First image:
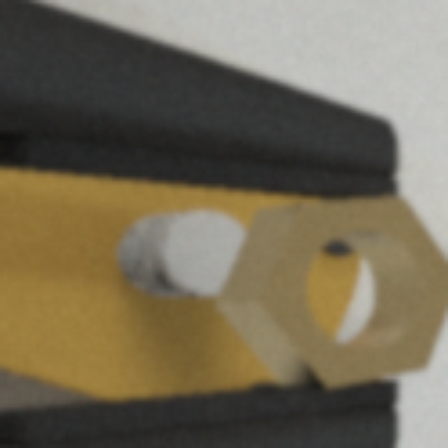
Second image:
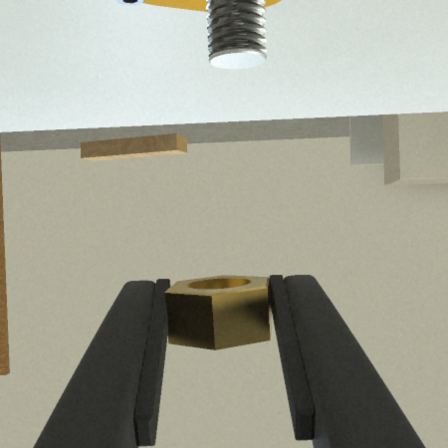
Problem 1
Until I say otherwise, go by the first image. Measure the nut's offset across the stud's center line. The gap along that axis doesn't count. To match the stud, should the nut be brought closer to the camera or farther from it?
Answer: Farther
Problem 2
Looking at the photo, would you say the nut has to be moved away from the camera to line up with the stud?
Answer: Yes
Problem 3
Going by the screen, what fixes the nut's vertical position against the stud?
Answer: Bring it higher
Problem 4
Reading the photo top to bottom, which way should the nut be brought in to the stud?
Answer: Toward the top
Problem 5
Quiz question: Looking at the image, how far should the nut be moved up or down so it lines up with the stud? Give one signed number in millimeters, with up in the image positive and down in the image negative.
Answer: +4.3 mm
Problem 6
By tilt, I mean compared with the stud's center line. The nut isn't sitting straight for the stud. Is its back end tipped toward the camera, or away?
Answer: Away
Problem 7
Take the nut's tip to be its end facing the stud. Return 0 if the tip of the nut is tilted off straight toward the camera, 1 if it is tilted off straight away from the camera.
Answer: 0
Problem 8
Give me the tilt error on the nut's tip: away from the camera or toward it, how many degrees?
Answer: Toward the camera, 4.7°
